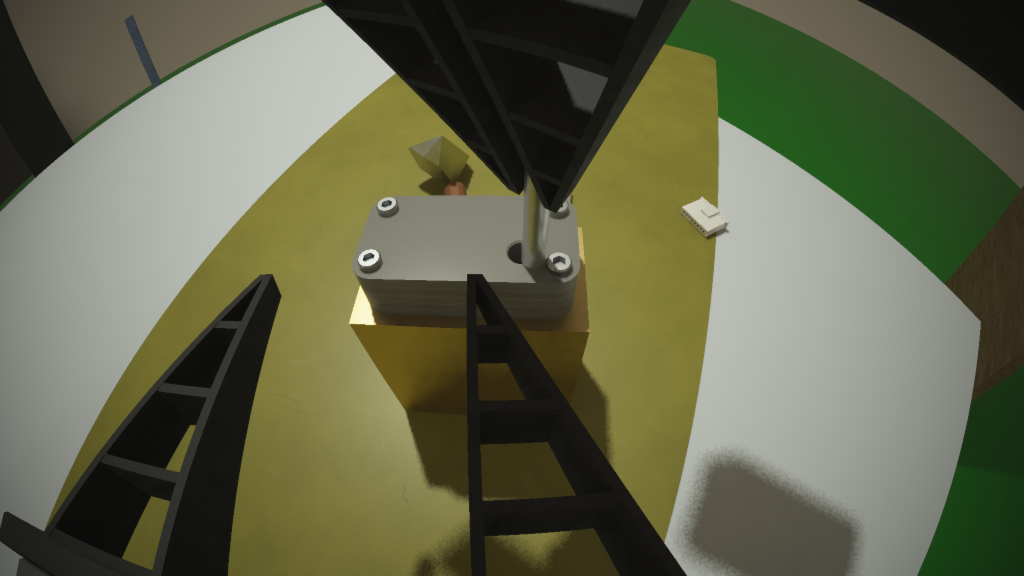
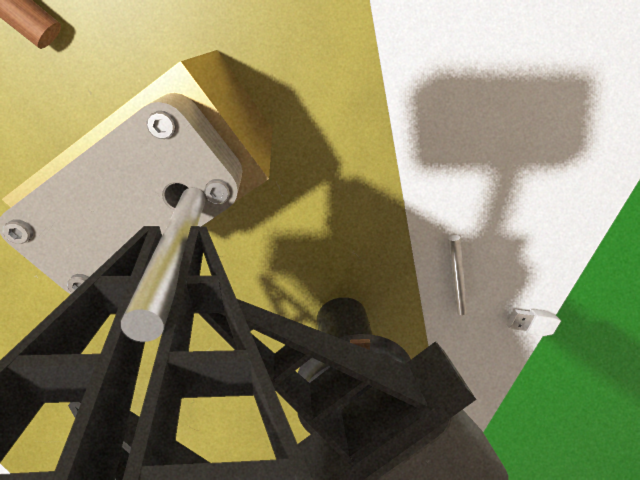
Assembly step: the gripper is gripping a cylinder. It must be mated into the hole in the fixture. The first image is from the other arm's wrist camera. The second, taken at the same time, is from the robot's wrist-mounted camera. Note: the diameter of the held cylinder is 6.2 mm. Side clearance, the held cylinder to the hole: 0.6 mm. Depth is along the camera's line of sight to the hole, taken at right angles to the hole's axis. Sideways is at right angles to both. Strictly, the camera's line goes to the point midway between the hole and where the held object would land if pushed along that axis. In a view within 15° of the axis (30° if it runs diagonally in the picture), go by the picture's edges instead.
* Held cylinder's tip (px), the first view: (533, 259)
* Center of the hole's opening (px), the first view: (521, 252)
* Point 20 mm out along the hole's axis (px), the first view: (521, 193)
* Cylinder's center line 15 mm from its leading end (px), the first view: (536, 217)
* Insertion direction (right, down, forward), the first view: [0.02, 0.59, 0.80]
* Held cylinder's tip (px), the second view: (193, 198)
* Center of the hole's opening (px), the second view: (178, 196)
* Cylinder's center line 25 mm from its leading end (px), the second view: (175, 242)
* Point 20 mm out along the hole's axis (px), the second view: (158, 230)
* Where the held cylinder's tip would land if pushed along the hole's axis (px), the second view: (193, 198)
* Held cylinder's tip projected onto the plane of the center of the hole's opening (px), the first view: (533, 259)
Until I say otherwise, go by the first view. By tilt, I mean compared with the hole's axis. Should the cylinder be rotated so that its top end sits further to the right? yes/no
no
